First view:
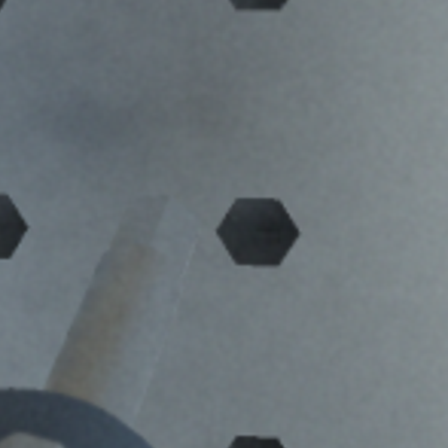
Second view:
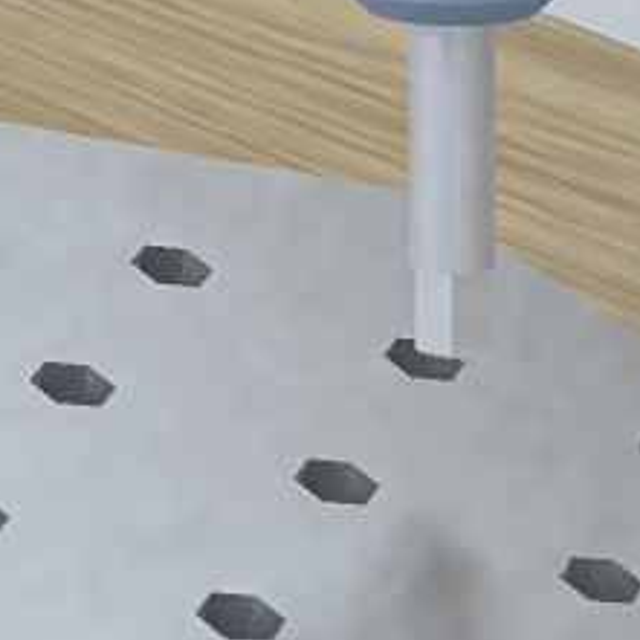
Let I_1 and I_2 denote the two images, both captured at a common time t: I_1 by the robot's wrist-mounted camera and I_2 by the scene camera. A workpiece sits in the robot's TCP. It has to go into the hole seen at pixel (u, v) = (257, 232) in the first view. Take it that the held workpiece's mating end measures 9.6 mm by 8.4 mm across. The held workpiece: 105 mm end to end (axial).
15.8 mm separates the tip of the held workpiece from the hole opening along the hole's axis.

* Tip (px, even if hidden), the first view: [163, 222]
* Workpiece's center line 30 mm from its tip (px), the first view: [89, 403]
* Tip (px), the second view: [453, 349]
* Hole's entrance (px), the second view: [336, 482]
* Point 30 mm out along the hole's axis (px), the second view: [392, 255]
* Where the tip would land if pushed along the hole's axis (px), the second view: [423, 464]
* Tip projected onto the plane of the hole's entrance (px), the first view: [172, 175]
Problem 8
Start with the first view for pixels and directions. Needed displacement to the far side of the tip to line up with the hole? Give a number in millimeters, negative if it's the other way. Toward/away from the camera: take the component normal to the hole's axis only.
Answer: 6.0
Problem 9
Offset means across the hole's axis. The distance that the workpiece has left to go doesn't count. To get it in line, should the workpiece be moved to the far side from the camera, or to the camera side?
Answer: To the far side from the camera, 6.0 mm.
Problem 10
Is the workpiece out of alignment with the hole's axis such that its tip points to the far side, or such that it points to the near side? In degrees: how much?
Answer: Near side, 18°
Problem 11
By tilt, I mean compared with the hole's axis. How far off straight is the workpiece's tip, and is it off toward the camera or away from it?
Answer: 18°, toward the camera
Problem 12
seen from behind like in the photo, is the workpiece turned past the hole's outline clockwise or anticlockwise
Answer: anticlockwise
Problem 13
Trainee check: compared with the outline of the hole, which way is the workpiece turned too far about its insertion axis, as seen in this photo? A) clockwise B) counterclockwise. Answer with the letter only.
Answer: B
